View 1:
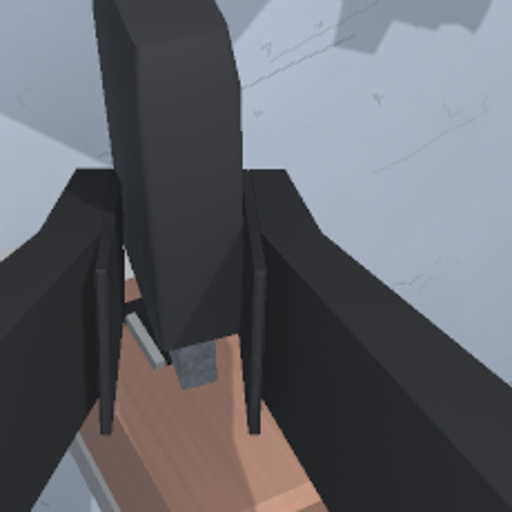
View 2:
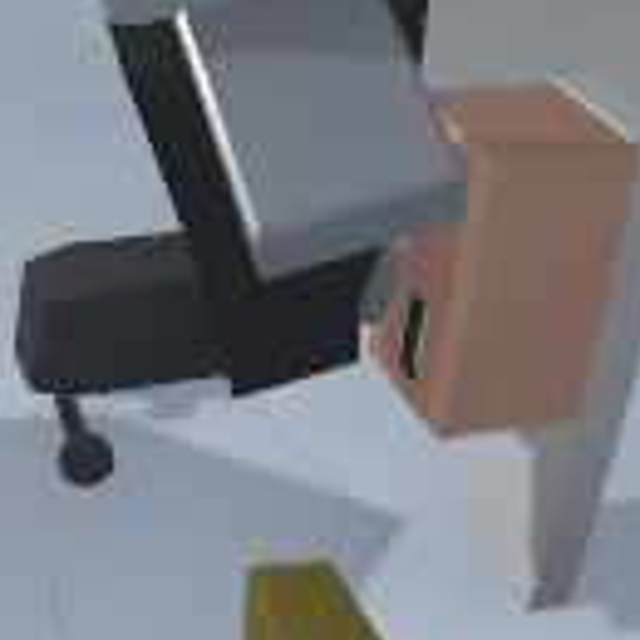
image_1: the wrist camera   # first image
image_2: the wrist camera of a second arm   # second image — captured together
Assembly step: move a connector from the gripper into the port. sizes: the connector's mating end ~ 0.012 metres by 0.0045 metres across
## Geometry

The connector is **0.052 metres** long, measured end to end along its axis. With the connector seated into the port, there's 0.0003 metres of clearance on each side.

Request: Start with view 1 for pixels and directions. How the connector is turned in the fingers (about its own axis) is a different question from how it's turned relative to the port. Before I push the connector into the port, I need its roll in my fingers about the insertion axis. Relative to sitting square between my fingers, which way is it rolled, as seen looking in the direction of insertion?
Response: Counterclockwise
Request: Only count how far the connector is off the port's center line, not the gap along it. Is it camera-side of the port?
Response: Yes.
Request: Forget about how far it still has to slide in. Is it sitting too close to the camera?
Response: Yes
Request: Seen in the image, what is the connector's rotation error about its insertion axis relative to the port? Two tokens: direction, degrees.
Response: clockwise 11
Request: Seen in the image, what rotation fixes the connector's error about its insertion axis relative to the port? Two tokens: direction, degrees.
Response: anticlockwise 11
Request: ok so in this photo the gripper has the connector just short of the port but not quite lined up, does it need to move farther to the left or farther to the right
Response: farther to the left
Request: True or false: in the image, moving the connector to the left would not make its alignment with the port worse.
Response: True
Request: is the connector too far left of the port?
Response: no
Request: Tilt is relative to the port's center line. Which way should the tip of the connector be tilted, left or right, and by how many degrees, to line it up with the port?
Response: Left, 3 degrees
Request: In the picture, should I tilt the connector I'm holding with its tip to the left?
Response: Yes
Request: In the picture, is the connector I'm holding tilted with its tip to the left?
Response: No
